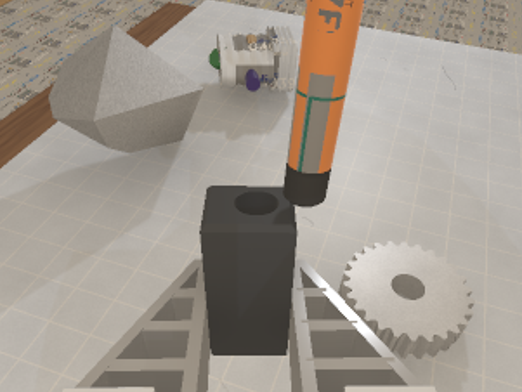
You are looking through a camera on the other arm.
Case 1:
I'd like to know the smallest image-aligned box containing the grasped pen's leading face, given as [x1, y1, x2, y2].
[287, 189, 320, 207]

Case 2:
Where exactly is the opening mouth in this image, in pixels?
(256, 202)

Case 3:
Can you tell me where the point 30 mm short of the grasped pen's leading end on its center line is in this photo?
(327, 48)

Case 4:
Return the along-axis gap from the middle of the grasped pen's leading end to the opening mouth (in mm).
2.0 mm

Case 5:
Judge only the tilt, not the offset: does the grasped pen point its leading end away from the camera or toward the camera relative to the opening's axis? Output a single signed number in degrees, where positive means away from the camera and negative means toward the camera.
1

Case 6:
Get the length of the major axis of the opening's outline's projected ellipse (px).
45 px

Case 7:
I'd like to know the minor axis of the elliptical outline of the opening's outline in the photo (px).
24 px

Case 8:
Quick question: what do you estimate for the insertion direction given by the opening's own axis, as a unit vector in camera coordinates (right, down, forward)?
[0.00, 0.75, 0.67]

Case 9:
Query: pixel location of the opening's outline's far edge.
(257, 191)

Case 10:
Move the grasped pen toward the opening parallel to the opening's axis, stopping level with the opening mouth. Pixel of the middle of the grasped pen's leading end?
(302, 206)

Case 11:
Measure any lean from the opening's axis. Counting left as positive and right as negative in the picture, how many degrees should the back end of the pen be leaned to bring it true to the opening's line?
3°

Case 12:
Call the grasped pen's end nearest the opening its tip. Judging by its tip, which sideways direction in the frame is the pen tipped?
Left

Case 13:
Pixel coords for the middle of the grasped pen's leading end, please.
(303, 198)
